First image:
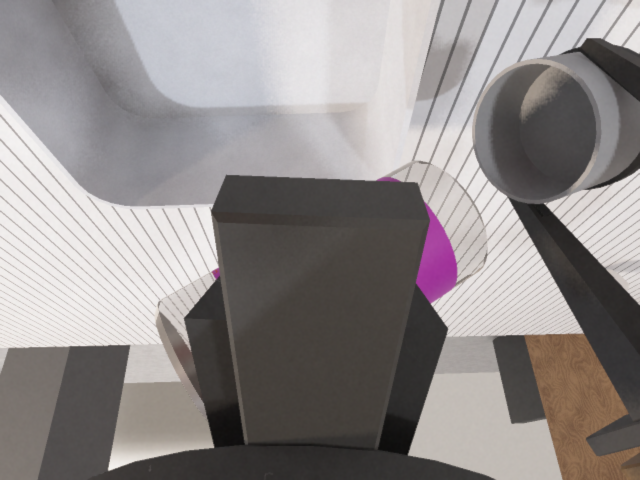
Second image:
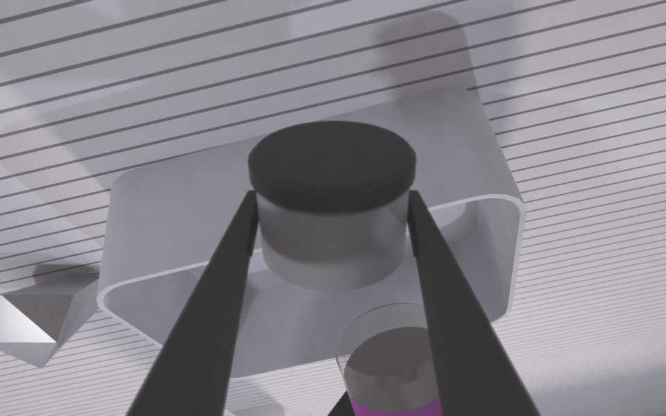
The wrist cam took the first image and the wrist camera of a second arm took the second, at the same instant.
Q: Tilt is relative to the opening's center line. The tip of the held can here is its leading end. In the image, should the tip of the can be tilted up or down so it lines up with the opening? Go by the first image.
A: down

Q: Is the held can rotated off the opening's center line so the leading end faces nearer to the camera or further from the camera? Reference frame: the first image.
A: Nearer

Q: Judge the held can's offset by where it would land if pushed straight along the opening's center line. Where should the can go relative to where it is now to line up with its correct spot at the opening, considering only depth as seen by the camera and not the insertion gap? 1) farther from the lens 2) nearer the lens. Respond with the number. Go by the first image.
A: 2

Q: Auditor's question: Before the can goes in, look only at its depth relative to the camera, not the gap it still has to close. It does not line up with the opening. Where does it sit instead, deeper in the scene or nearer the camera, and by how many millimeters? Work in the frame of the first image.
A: Deeper in the scene, 12 mm

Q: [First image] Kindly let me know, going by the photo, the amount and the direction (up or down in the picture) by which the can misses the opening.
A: Down, 16 mm

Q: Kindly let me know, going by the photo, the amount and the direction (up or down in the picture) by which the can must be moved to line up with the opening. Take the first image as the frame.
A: Up, 16 mm
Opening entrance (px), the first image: [527, 135]
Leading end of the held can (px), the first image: [443, 216]
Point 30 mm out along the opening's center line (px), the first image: [456, 154]
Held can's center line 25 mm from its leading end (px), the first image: [377, 256]
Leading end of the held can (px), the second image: [391, 336]
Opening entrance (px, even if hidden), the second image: [333, 246]
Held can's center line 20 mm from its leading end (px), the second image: [404, 381]
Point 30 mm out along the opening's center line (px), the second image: [334, 319]
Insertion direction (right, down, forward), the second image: [-0.01, -0.86, -0.51]
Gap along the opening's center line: 31 mm
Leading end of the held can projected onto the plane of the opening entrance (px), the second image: [395, 260]
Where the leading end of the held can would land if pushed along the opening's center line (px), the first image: [511, 192]

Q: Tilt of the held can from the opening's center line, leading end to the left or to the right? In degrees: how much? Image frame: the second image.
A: 15° left

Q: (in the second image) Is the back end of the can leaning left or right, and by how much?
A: Right, 15°
